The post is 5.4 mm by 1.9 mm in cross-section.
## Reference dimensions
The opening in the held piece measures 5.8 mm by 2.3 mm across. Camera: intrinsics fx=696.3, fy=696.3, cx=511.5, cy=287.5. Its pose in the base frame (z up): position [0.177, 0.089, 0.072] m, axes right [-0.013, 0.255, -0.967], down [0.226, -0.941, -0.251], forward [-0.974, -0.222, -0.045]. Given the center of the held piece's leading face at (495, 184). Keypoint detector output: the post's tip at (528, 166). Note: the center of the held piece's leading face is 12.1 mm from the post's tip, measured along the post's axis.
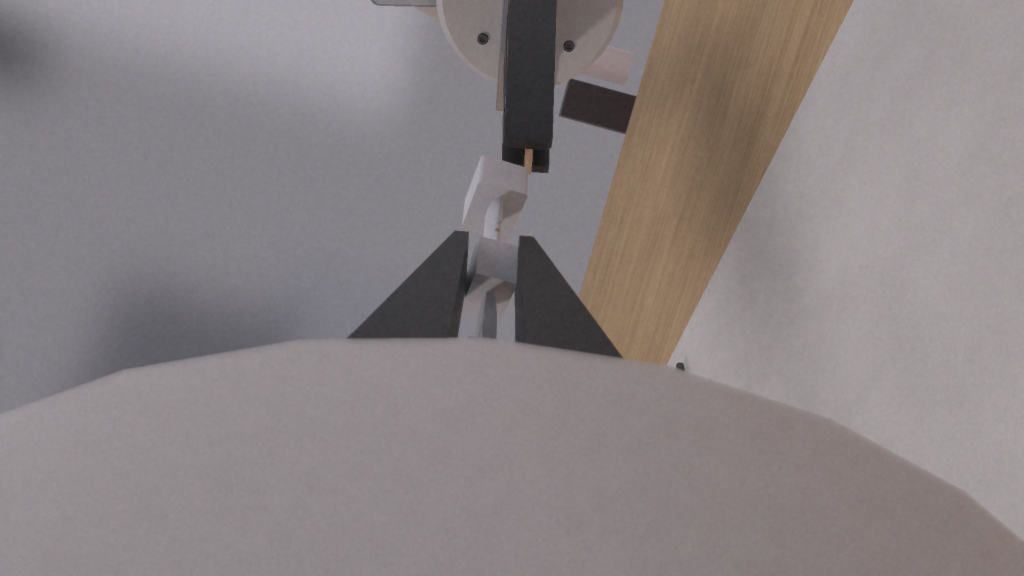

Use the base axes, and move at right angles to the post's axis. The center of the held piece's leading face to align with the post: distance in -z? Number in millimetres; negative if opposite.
8.8

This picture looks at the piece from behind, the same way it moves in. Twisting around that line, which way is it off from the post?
Clockwise.

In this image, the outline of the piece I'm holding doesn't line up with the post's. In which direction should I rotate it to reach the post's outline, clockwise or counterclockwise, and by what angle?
Counterclockwise, 15°.

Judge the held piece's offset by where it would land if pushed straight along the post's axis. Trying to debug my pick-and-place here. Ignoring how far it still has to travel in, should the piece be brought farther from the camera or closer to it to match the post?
Farther

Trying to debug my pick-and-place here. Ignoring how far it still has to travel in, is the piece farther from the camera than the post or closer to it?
Closer

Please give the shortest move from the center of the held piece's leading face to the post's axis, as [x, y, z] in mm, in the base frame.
[-0.6, 1.0, -8.8]

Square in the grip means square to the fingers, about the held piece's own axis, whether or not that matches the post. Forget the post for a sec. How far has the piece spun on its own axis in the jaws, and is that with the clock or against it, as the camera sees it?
15 degrees with the clock

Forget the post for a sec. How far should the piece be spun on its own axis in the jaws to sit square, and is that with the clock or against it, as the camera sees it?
15 degrees against the clock

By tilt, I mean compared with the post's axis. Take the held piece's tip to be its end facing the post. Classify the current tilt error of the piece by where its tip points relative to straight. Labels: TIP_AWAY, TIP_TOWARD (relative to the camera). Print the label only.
TIP_TOWARD

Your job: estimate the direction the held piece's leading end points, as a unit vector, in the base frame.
[-0.85, 0.51, 0.12]

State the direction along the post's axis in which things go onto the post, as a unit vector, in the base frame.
[-0.88, 0.46, 0.11]

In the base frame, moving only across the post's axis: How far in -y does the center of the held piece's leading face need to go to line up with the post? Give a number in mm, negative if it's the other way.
-1.0

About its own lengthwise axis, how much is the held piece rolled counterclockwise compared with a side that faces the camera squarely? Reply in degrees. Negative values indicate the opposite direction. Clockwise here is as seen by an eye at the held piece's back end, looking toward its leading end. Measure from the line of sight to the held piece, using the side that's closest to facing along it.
-15

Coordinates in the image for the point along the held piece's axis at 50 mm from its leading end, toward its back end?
(486, 318)

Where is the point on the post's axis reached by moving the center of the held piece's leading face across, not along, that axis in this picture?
(528, 189)

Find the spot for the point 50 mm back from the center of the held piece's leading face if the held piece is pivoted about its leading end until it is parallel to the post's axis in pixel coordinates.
(486, 309)

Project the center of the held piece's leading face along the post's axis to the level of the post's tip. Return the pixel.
(497, 161)
